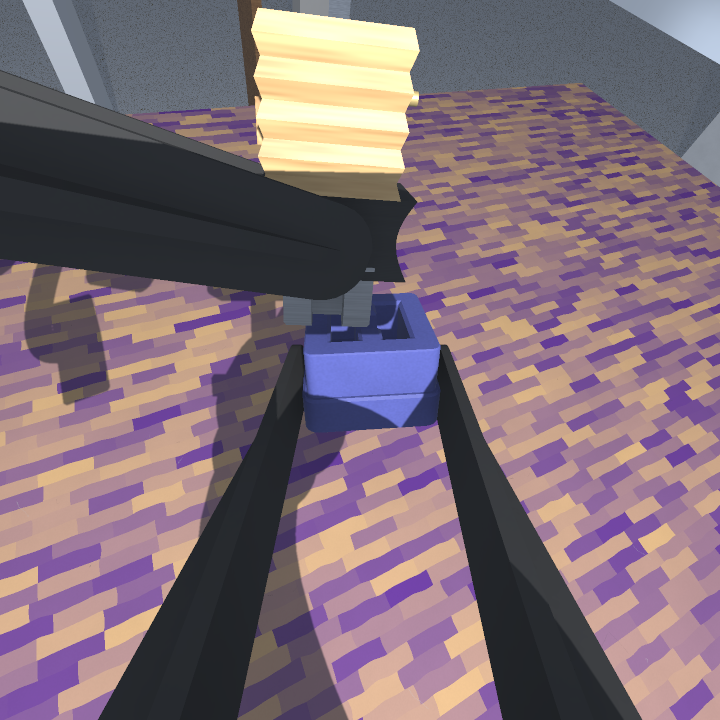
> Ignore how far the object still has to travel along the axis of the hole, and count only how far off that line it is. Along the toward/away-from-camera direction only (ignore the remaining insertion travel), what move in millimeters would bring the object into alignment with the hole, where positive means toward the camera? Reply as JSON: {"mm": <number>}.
{"mm": -6.7}

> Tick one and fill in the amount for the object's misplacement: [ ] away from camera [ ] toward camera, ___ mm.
Toward camera, 6.7 mm

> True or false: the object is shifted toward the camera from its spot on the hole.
True

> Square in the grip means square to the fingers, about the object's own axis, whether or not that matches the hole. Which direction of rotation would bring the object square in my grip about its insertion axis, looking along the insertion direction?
Counterclockwise

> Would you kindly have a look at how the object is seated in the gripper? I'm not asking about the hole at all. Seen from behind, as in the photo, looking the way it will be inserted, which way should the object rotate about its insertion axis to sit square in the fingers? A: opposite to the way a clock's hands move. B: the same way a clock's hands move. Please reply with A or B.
A

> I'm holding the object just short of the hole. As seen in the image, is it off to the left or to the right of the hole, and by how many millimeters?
To the left, 11.7 mm

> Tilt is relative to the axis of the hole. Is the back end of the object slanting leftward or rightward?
It slants rightward.

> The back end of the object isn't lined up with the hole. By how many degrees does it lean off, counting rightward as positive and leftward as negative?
+5°
